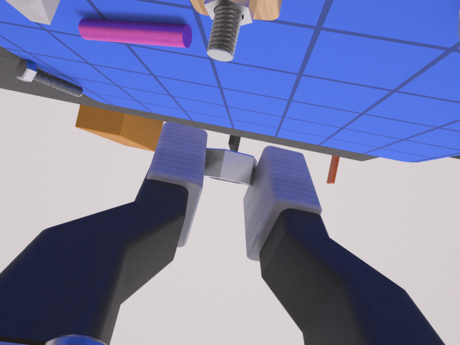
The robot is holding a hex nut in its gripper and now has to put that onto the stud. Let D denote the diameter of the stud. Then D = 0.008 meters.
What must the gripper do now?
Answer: Move the hex nut 8.5 mm left and 10.0 mm away from the camera. Then guide it straight on.
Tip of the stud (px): (219, 56)
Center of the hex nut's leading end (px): (231, 154)
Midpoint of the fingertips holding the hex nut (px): (226, 168)
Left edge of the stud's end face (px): (206, 52)
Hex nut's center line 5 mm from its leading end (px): (227, 173)
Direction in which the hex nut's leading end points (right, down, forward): [0.19, -0.98, 0.06]
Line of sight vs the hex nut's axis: 82 deg

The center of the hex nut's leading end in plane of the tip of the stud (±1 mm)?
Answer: No
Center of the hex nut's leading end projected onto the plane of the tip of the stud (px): (253, 48)
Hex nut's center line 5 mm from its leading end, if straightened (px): (227, 173)
